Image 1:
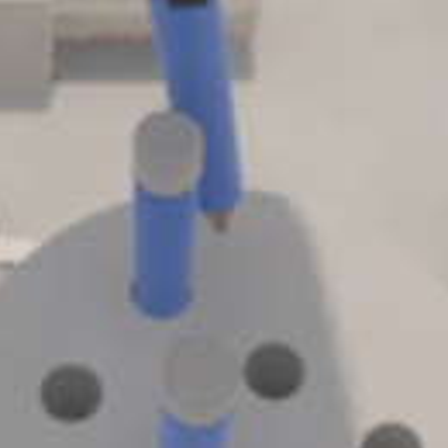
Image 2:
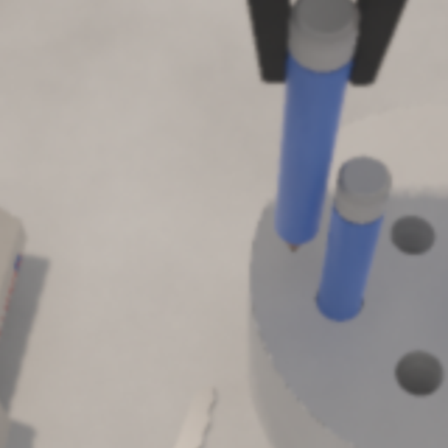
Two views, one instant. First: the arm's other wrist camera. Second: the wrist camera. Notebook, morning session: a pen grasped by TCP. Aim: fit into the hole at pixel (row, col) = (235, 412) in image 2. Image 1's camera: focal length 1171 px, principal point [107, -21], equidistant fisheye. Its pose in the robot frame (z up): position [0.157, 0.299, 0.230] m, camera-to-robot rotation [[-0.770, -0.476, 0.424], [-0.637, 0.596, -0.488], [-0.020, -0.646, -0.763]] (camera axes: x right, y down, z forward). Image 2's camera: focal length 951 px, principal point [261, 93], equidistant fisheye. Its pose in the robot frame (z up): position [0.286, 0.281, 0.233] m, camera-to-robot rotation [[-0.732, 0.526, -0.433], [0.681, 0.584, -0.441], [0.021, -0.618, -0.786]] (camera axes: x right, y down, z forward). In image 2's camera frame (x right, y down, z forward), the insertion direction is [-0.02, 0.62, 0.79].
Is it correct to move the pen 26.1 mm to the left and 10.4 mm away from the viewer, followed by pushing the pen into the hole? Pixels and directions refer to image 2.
No. That move goes the wrong way. Swing the pen's upper end 8 deg away from the viewer, pivoting on its lower end. Move the pen 26.1 mm to the right and 10.4 mm away from the viewer. Then guide it straight in.
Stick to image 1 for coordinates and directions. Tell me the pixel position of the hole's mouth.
[274, 371]
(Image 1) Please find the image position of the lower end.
[221, 231]
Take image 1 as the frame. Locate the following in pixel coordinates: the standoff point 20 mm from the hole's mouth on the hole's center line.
[287, 324]
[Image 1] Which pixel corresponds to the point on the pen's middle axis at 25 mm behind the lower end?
[210, 161]
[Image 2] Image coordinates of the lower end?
[293, 250]
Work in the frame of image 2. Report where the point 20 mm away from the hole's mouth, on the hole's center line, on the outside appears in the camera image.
[426, 188]
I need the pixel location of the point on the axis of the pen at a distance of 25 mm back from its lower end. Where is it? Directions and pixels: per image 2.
[299, 206]
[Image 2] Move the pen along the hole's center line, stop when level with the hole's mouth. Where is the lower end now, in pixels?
[293, 250]
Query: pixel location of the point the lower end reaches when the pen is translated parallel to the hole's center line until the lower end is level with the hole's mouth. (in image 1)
[221, 232]
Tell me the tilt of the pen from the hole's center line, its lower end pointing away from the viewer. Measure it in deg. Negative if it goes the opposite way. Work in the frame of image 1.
3
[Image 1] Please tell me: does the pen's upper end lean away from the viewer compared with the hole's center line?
No
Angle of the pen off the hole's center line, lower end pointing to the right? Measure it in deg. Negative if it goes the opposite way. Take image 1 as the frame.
7
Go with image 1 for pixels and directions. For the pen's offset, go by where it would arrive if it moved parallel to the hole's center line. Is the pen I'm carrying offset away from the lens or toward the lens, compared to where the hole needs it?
It's offset away from the lens.
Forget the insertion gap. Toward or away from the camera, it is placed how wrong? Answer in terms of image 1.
Too far away from the camera
